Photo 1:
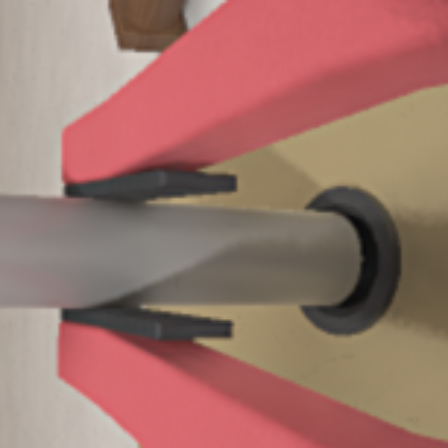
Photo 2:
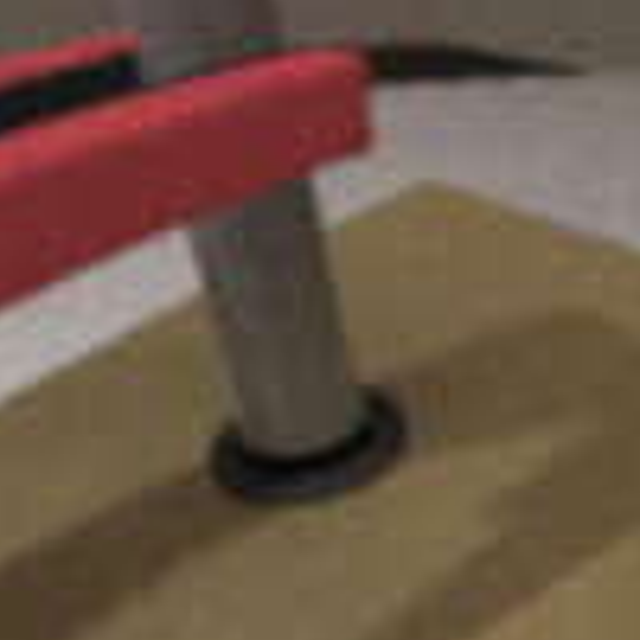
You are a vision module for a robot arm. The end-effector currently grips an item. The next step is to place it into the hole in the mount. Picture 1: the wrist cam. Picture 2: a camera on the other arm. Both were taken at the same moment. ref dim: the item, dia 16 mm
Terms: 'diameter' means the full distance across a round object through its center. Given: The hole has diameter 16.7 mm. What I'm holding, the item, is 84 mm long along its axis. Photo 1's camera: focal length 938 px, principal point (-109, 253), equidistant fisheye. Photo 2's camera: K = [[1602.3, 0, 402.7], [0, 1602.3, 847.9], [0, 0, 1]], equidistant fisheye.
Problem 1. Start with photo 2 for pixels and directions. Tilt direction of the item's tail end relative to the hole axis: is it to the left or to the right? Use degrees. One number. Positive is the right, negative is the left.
0
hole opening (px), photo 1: (337, 260)
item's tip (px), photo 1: (328, 258)
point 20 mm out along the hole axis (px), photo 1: (253, 258)
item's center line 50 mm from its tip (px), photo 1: (81, 252)
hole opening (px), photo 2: (305, 434)
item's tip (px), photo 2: (303, 419)
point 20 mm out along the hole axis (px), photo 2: (271, 299)
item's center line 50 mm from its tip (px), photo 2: (211, 53)
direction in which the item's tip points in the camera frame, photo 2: [0.17, 0.67, 0.72]
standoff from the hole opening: 2.5 mm
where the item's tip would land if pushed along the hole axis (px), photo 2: (307, 435)
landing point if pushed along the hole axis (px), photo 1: (337, 259)
